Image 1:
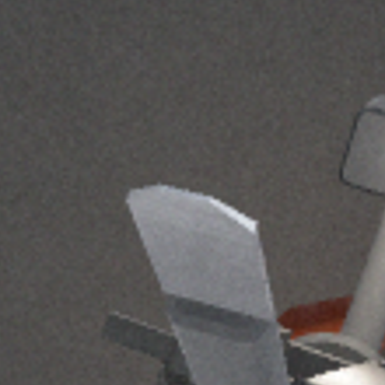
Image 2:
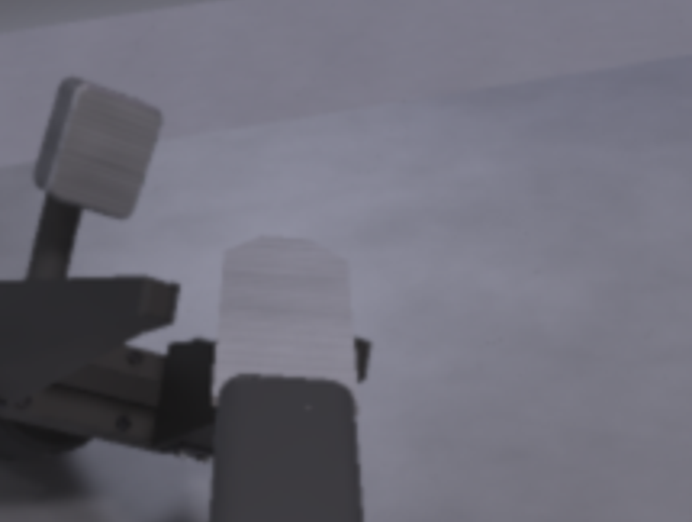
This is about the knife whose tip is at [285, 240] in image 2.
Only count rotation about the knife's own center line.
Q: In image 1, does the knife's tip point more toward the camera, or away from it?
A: Toward

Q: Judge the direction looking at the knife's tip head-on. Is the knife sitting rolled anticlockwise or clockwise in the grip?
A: Anticlockwise

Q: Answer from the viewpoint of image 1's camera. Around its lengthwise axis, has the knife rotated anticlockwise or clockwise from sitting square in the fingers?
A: Anticlockwise
